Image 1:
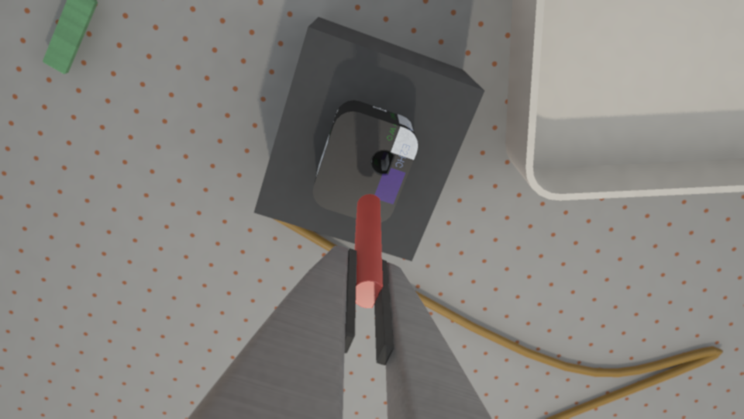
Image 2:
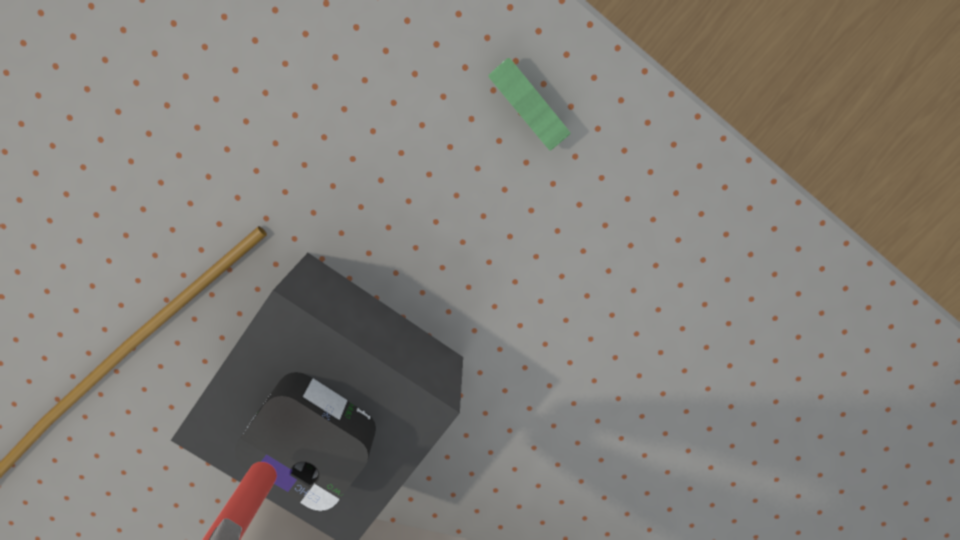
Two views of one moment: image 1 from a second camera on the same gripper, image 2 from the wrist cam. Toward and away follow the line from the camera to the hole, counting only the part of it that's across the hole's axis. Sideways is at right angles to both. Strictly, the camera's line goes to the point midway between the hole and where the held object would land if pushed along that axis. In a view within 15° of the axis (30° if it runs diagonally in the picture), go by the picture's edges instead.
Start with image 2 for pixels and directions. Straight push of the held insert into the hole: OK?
Not yet. Tilt the held insert's rear end 2.5 degrees right, pivoting on its tip. Twist it 2.1 degrees counterclockwise, as seen from its rear end. Move the held insert 10 mm right and 3 mm farther from the camera. Then guide it straight in.
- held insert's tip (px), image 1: (369, 205)
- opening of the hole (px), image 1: (383, 162)
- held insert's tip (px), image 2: (263, 474)
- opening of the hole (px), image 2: (304, 474)
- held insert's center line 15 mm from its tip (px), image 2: (242, 507)
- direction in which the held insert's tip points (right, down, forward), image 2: [0.04, -0.25, 0.97]
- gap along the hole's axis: 11 mm
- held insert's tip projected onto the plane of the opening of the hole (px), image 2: (274, 452)
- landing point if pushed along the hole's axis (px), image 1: (369, 191)
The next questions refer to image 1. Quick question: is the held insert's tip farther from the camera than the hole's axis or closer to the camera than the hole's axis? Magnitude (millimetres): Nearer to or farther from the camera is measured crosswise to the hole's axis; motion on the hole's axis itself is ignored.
9 mm farther
